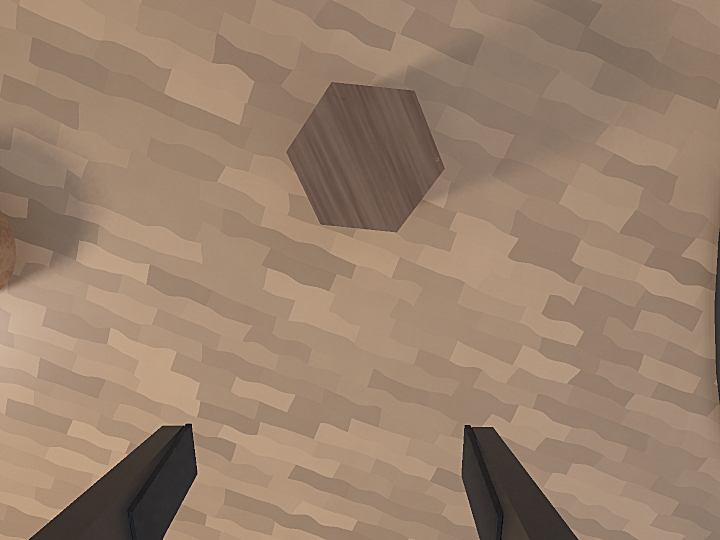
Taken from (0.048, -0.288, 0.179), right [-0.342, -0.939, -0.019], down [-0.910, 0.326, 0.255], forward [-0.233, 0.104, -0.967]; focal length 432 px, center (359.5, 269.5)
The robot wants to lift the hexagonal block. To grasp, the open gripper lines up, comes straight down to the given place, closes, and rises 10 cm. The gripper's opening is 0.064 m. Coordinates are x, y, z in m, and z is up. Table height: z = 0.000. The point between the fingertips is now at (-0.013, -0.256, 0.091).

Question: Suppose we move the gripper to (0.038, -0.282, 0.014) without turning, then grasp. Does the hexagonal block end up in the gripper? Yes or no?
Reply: Yes

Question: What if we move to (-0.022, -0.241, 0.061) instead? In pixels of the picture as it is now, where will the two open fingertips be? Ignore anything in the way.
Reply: (201, 423) and (405, 425)

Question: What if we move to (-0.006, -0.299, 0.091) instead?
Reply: (353, 369) and (639, 370)

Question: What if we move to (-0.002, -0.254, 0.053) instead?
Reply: (219, 344) and (420, 345)
